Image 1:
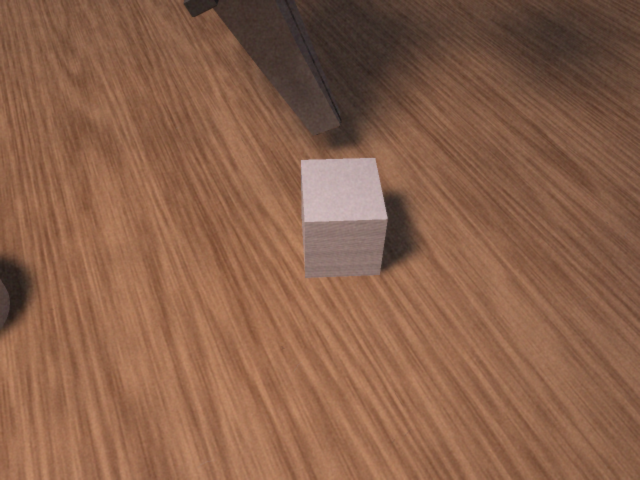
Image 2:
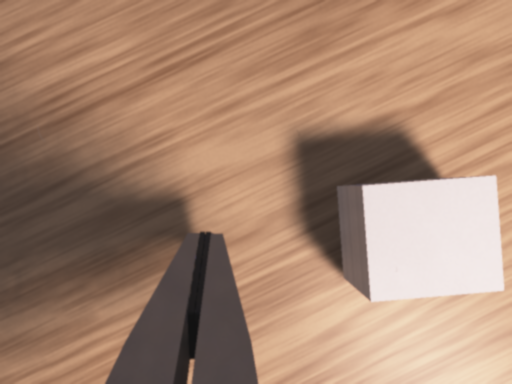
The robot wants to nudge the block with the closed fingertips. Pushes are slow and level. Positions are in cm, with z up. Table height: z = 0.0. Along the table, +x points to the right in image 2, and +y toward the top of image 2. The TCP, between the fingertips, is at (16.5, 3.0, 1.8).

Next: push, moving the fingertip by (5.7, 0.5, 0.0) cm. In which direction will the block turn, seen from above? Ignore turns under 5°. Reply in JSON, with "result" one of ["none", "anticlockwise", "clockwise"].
{"result": "none"}

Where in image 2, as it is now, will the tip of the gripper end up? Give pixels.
(391, 235)

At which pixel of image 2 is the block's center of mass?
(411, 232)

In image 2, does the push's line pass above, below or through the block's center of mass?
Through it
